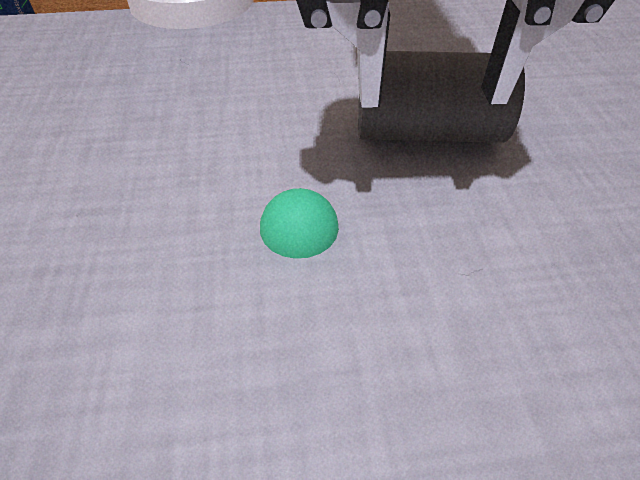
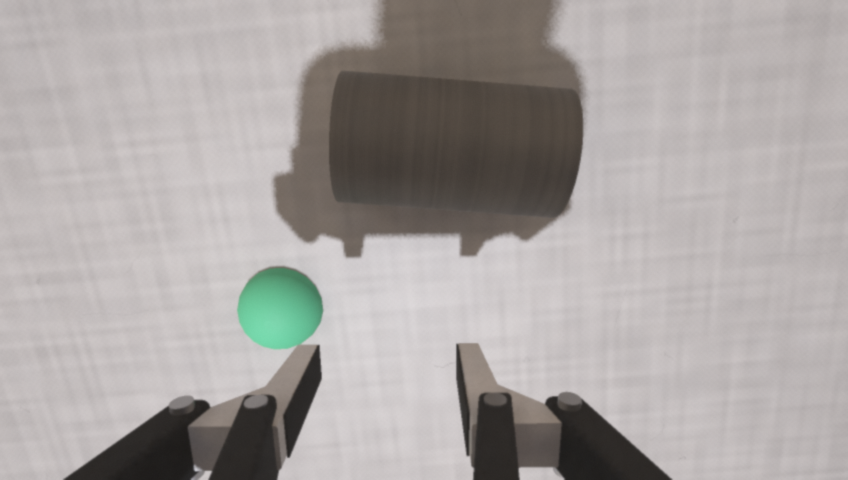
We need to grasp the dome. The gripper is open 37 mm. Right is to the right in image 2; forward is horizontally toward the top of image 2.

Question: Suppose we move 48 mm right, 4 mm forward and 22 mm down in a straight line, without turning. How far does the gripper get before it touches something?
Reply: All the way
